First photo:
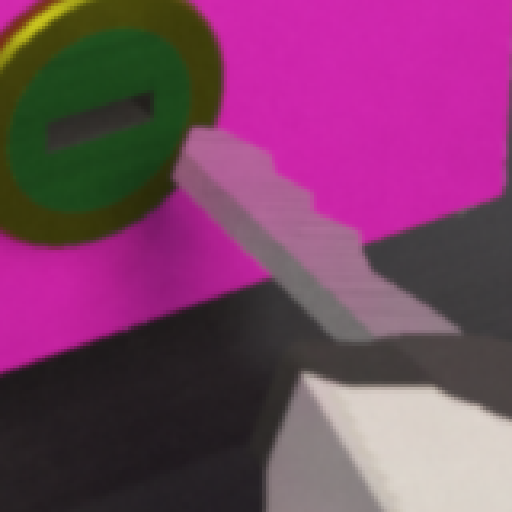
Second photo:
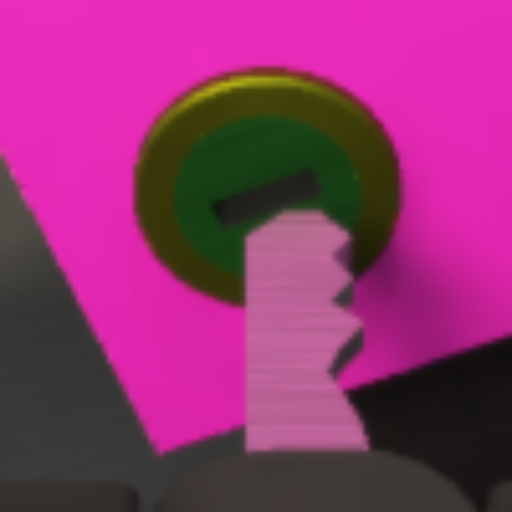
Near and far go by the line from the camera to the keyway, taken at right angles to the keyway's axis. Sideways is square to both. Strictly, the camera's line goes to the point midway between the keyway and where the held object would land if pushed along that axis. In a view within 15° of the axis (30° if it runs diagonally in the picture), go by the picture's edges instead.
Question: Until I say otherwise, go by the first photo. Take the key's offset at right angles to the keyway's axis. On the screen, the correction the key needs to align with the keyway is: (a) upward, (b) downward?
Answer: (b) downward
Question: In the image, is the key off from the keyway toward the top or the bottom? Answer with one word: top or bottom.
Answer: top
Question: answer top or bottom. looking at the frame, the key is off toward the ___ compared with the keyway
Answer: top
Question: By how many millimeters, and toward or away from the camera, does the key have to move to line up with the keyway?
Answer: 1.0 mm toward the camera.
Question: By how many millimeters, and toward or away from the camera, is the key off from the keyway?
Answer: 1.0 mm away from the camera.
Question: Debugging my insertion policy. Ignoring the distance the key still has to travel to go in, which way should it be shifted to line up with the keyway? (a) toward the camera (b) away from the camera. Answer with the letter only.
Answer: a
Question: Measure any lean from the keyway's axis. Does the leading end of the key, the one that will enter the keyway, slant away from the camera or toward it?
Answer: toward
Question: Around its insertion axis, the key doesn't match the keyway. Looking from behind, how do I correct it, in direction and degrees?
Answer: Counter-clockwise by 22°
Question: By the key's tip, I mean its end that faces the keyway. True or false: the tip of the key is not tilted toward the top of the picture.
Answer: False
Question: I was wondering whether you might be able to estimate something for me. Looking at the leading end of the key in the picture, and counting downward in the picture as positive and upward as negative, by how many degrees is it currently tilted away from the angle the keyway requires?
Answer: -2°
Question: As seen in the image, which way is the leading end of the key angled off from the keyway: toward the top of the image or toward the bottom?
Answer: top
